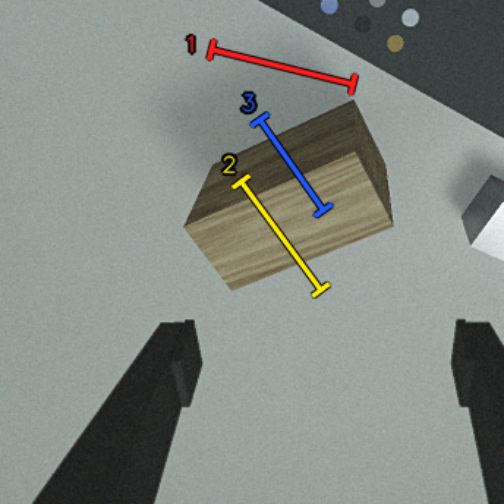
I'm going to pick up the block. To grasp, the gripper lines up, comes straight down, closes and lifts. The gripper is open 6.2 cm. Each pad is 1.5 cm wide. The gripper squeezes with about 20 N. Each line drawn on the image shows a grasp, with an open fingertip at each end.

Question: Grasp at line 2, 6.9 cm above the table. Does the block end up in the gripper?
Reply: No.
